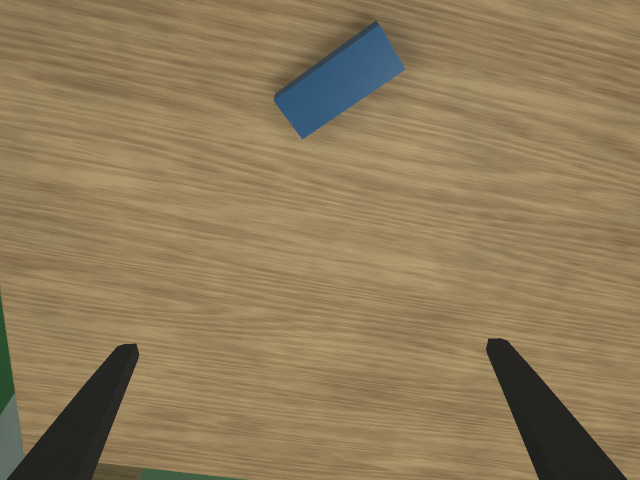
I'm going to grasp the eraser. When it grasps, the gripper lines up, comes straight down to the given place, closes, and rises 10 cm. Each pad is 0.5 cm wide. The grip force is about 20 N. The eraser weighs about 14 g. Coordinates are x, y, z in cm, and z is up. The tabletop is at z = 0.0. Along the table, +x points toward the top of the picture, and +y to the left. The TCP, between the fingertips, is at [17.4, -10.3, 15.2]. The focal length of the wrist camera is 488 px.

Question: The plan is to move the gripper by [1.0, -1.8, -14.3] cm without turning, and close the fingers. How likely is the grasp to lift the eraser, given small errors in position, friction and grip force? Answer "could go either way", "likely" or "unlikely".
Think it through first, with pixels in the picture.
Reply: Open fingertips: [255, 127] and [436, 126]
Their height above the table: 0.8 cm
Way in: clear.
The fingers overlap it by 0.5 cm from their tips.
They meet a corner or a slope.
That's too steep for friction to hold.
Answer: unlikely

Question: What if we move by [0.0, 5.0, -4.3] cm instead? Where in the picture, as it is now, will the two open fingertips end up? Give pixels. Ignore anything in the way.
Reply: [26, 257] and [299, 254]

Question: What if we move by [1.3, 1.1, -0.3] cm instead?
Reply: [87, 301] and [451, 296]
